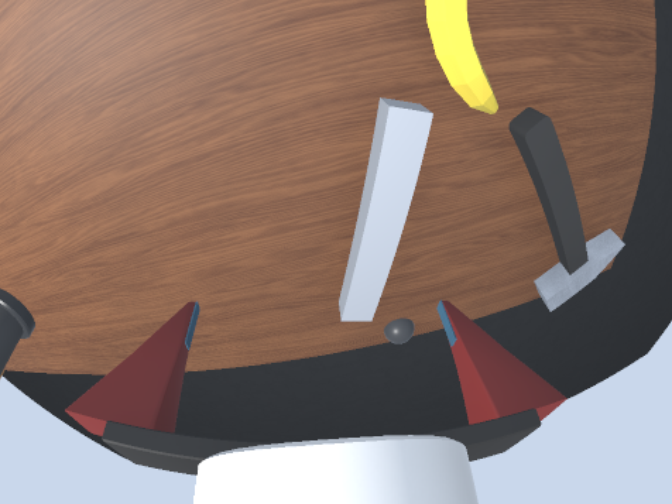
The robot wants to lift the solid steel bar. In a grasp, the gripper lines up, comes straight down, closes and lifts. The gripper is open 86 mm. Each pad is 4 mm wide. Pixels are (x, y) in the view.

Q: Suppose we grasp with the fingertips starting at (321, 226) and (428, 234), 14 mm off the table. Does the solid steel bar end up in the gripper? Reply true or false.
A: true
